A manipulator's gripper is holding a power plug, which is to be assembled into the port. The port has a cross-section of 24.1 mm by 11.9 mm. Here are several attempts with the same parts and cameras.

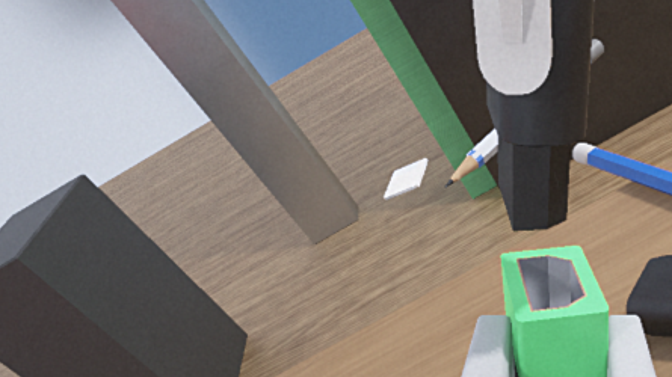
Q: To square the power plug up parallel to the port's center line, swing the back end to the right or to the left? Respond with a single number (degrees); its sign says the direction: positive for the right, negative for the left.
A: -4.0

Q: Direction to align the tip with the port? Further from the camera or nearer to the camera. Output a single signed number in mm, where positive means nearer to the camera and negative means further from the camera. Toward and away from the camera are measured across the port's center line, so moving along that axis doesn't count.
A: -0.3

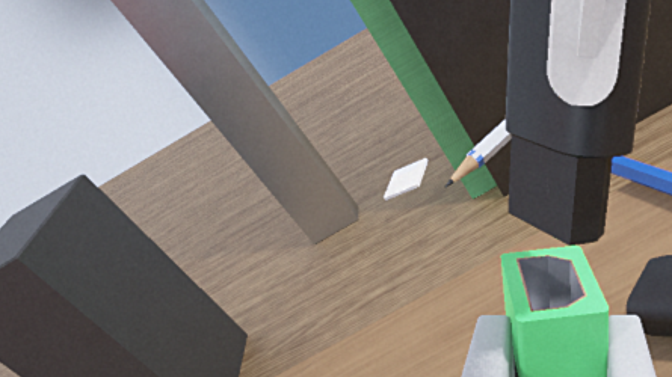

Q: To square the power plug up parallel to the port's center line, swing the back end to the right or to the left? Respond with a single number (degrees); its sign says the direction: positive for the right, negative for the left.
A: -6.4

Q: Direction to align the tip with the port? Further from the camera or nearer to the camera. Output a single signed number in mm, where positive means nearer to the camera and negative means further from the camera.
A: 0.3
